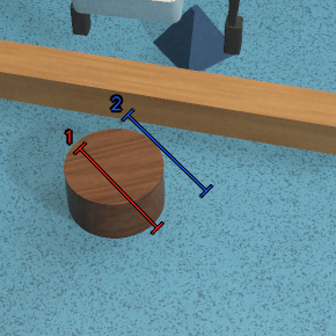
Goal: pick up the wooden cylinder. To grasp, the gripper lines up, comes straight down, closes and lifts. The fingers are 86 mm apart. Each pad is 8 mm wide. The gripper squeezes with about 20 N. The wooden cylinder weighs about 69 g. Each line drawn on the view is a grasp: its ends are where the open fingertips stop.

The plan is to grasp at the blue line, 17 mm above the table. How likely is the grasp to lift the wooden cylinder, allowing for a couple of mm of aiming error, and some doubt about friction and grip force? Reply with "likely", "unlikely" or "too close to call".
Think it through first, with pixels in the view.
Open fingertips: (127, 115) and (206, 191)
Way in: clear.
Between the pads: nothing. They close 7 mm to the side of it.
Answer: unlikely
